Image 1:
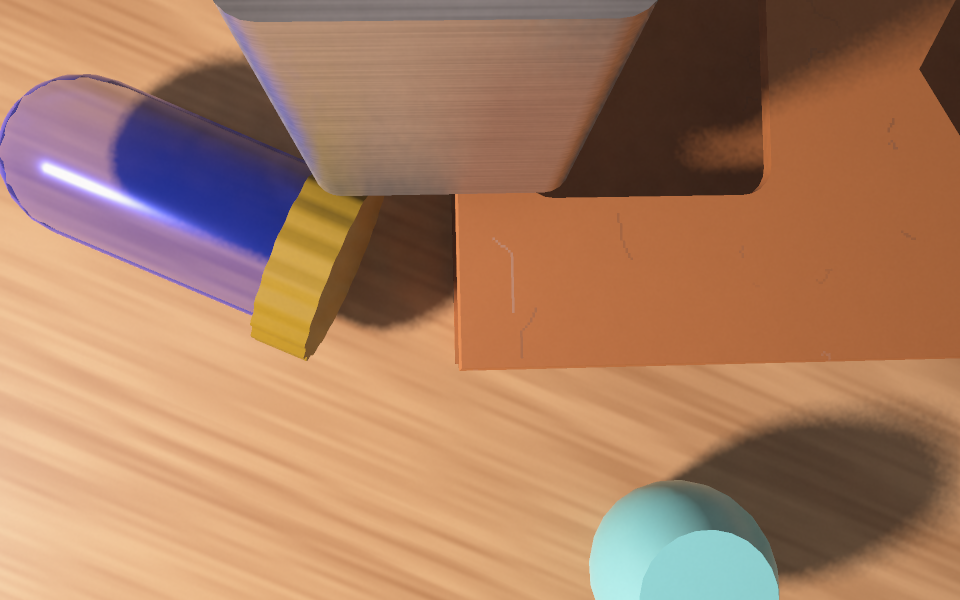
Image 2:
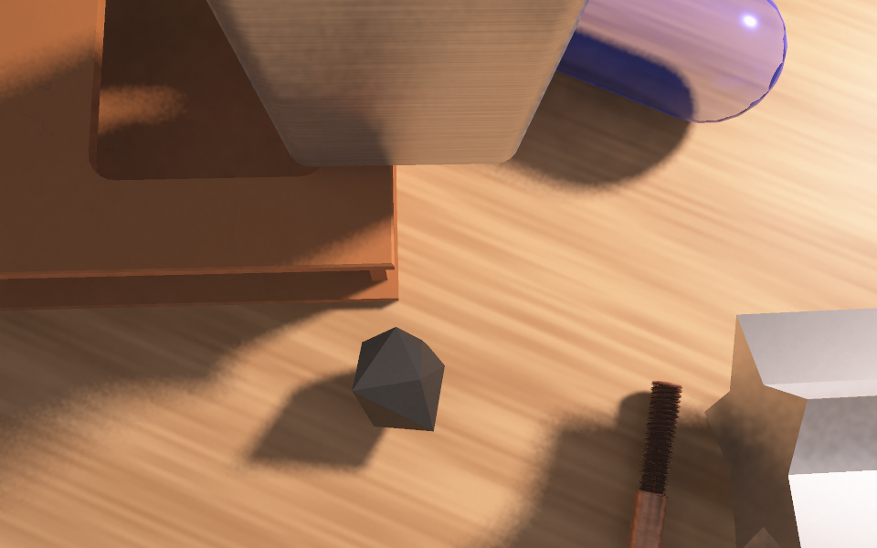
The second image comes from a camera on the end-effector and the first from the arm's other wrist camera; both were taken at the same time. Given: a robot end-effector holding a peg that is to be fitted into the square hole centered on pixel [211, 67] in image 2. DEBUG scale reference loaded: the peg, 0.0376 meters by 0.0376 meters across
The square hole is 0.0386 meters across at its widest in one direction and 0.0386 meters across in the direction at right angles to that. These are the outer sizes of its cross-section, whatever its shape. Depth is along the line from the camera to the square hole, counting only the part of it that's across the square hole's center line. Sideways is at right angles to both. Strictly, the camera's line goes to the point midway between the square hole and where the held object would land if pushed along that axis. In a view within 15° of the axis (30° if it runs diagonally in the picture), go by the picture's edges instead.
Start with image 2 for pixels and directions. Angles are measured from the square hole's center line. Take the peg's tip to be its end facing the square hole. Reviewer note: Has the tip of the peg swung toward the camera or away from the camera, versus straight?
The tip has swung 5° away from the camera.
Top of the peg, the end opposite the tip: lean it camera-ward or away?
Away
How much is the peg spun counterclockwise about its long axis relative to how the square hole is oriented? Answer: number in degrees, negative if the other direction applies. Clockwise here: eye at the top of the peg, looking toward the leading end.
0
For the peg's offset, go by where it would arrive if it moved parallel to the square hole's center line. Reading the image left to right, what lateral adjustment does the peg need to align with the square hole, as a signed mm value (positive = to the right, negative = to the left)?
-30.6 mm
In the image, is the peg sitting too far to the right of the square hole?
Yes
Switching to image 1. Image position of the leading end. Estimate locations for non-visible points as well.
[440, 70]
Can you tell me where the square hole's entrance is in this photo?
[645, 71]
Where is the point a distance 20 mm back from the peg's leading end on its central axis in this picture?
[438, 11]
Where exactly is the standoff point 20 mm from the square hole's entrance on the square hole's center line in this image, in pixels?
[680, 27]
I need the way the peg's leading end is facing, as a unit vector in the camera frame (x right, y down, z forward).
[-0.04, 0.12, 0.99]
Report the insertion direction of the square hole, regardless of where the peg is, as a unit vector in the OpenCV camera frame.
[-0.05, 0.03, 1.00]
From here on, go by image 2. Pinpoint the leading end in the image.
[401, 52]
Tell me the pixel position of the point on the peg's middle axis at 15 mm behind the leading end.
[400, 12]
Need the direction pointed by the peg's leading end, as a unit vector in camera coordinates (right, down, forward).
[-0.04, 0.12, 0.99]
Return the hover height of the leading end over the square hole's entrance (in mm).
3.2 mm
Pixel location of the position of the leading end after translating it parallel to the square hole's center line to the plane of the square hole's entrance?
[402, 61]
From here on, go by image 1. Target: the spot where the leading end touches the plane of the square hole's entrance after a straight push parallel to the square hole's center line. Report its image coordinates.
[439, 76]
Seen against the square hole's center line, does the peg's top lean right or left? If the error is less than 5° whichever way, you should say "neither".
neither
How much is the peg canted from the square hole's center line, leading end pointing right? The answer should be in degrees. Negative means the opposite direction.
2
